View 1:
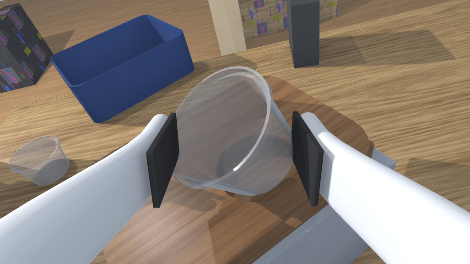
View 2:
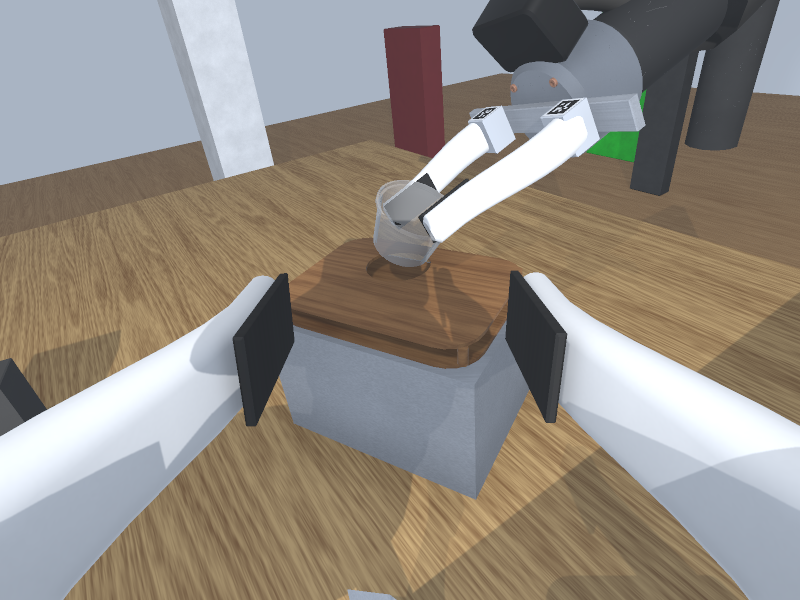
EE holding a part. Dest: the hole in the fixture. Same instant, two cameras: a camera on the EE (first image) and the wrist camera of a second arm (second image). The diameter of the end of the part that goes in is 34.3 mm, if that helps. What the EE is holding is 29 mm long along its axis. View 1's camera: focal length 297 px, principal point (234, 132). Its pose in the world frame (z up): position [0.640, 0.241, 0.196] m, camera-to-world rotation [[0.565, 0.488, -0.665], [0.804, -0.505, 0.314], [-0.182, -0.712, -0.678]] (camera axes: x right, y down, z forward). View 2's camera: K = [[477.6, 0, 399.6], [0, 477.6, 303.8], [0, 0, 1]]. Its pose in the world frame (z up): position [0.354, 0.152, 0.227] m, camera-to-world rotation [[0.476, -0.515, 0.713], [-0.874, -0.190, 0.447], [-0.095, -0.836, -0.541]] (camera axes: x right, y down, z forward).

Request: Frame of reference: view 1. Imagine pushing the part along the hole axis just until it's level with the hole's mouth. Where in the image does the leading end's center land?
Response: (260, 171)
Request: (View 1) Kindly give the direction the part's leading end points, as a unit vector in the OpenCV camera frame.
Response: [0.58, 0.43, 0.69]
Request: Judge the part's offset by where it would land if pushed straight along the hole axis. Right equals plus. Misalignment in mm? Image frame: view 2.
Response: 3 mm
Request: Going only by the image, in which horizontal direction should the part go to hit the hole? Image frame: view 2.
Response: Leftward
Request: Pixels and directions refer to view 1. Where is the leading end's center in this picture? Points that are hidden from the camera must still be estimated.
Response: (256, 154)
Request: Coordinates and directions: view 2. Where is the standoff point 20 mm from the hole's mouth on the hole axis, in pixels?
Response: (394, 233)
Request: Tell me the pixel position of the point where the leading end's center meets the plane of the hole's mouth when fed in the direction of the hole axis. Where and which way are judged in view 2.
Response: (403, 262)
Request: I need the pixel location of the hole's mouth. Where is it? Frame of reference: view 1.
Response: (258, 164)
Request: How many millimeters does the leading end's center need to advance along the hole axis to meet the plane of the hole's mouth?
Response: 12 mm
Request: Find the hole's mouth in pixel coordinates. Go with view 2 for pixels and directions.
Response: (398, 265)
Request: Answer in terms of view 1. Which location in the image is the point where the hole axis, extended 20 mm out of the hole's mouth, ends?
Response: (251, 132)
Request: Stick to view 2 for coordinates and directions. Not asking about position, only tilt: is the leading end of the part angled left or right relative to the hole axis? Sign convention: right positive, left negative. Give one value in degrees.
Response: -21
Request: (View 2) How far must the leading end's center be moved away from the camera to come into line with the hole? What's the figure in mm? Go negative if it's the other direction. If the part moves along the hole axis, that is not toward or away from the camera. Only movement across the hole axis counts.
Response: -2
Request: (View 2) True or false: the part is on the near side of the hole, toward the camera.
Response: False
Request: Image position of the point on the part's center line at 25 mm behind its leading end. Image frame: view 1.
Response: (218, 126)
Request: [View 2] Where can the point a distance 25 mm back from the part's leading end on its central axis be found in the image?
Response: (415, 212)
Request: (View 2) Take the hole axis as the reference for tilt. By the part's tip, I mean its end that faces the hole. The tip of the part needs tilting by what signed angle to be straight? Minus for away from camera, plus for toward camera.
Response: +19°
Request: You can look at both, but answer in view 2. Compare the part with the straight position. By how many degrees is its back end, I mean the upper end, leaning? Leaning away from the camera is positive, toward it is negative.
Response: -19°
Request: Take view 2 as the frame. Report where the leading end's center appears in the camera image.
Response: (402, 244)
